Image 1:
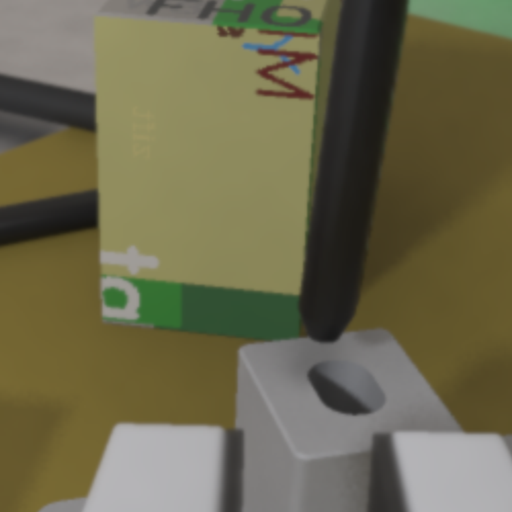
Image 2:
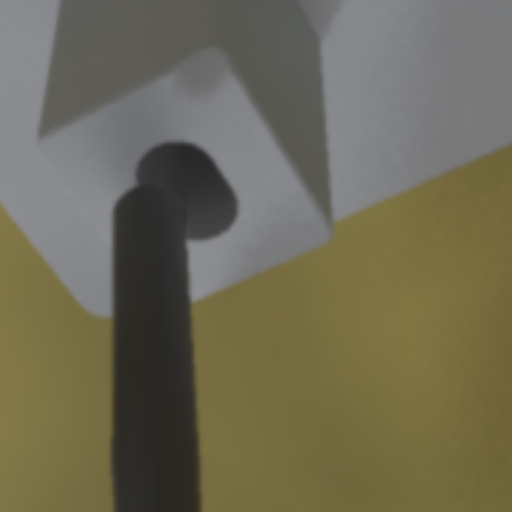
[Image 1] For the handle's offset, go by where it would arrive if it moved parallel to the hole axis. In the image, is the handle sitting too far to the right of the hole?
No
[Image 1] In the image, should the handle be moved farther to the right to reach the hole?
Yes
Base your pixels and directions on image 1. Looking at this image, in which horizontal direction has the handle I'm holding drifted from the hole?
To the left.
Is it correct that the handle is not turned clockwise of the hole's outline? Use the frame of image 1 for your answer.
No
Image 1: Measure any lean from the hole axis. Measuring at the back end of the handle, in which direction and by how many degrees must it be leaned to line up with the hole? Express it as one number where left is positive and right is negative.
+4°
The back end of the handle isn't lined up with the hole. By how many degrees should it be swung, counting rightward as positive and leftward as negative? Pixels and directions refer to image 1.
-4°
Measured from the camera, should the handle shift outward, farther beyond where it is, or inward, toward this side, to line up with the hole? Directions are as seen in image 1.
Inward
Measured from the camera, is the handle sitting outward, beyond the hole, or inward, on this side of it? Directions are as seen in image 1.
Outward
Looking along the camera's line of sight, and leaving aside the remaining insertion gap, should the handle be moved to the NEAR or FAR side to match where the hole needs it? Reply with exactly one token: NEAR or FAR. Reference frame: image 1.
NEAR
